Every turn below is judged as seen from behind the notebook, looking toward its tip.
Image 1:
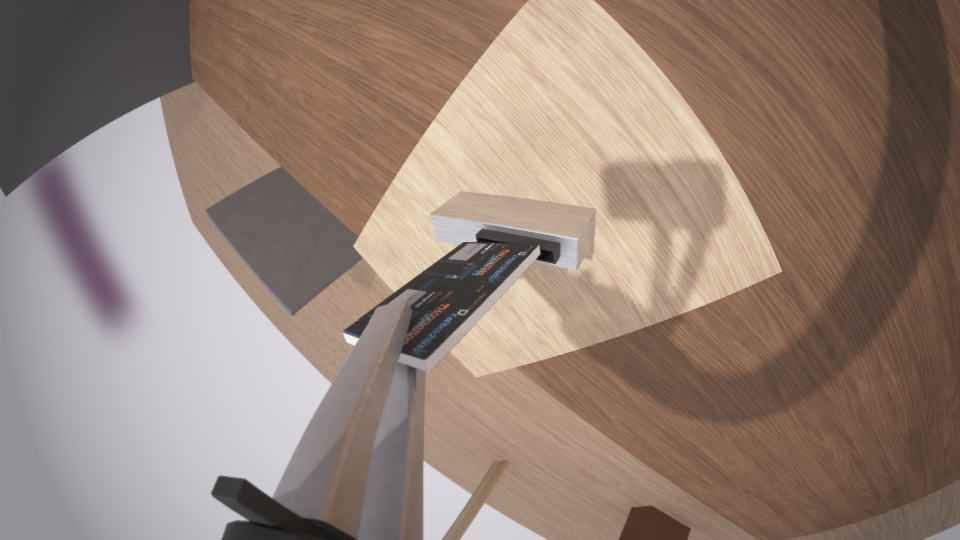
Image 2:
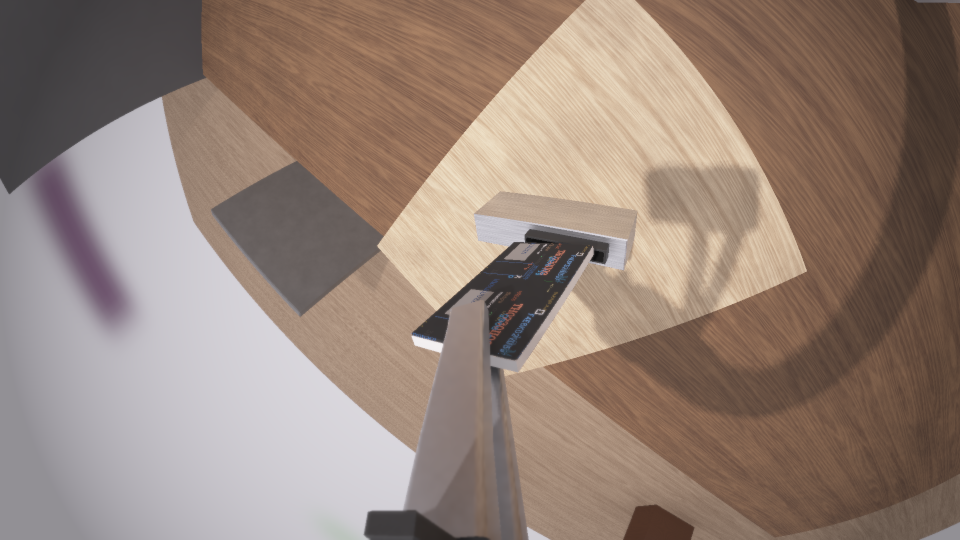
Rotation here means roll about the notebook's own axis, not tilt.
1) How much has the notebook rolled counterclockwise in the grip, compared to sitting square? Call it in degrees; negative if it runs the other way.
-4
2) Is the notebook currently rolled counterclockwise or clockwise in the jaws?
clockwise
